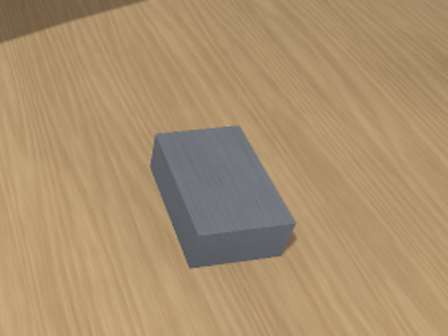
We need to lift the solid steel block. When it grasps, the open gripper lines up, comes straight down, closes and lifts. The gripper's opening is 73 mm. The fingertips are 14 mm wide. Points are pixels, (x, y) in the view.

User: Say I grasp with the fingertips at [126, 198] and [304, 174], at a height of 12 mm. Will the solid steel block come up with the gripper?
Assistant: Yes.
